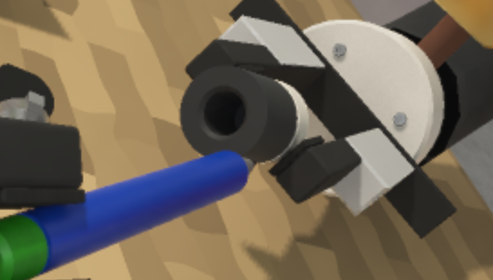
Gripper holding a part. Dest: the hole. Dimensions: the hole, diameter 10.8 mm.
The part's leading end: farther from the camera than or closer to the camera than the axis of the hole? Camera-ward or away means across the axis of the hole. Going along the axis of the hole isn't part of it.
closer

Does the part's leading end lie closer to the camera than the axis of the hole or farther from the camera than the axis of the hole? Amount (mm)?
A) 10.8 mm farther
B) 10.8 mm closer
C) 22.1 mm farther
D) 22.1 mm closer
B

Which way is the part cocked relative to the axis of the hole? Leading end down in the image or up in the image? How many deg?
9° up

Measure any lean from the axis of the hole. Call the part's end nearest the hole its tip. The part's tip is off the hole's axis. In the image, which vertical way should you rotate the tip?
Down

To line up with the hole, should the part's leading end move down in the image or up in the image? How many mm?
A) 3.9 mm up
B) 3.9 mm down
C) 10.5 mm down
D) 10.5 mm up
D

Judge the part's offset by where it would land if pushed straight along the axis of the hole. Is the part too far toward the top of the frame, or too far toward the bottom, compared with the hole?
Too far toward the bottom

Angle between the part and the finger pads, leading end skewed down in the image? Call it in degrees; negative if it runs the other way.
-9
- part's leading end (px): x=254, y=163
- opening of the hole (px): x=222, y=112
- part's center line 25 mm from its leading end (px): x=211, y=178
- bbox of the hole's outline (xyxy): [201, 90, 243, 135]
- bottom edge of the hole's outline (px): x=219, y=135
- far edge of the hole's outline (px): x=202, y=109
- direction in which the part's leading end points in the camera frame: [0.43, -0.13, 0.90]
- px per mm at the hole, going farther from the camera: 3.9
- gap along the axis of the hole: 2.1 mm
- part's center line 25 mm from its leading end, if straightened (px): x=211, y=159
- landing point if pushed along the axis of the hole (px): x=257, y=163
